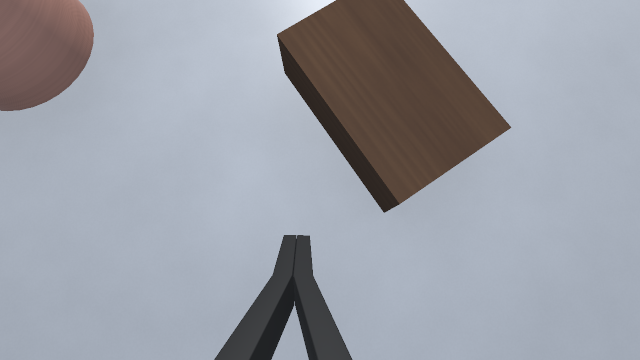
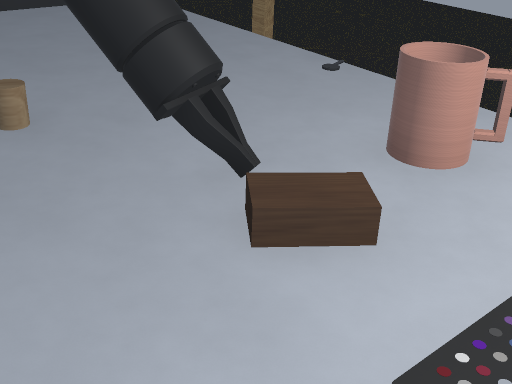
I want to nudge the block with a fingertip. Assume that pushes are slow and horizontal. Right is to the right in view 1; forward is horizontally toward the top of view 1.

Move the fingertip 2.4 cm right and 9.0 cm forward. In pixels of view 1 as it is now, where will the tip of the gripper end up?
(348, 63)

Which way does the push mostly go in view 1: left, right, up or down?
up

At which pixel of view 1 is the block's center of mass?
(382, 96)

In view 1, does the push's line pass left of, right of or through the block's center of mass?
Left of it

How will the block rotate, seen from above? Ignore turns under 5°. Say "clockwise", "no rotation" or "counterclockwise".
clockwise

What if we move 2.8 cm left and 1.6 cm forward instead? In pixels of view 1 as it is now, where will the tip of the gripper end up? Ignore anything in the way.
(234, 214)

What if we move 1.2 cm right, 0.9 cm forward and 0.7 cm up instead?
(326, 229)
